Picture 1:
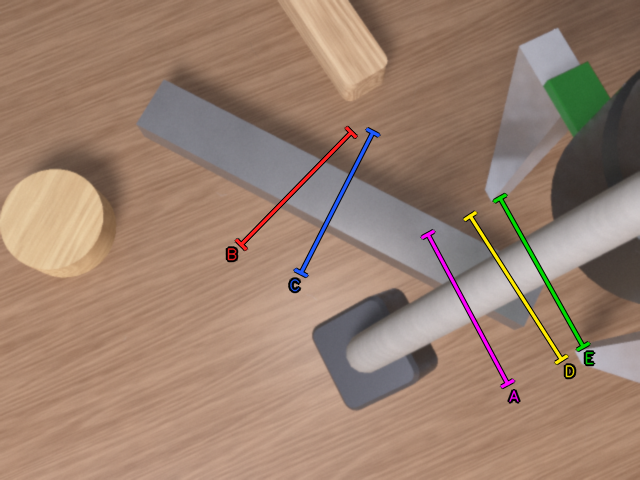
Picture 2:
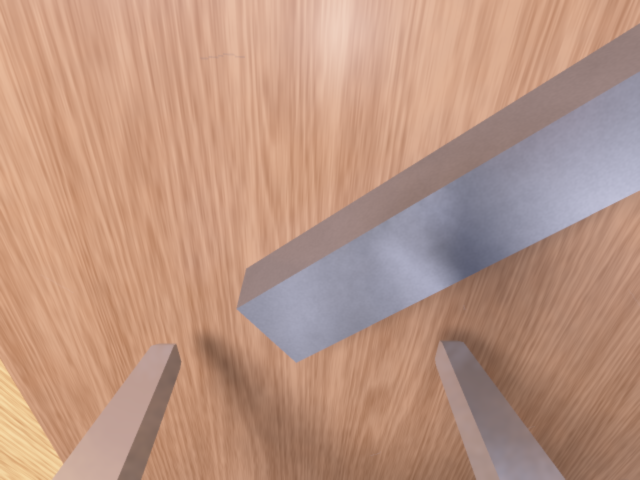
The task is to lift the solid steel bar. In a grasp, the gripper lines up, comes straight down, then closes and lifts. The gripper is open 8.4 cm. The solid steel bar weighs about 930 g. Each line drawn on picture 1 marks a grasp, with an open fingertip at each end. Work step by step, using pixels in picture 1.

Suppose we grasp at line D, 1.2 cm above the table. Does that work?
Open fingertips: (470, 216) and (561, 359)
Way in: clear.
The fingers overlap it by 0.7 cm from their tips.
They meet a corner or a slope.
That's too steep for friction to hold.
Answer: No
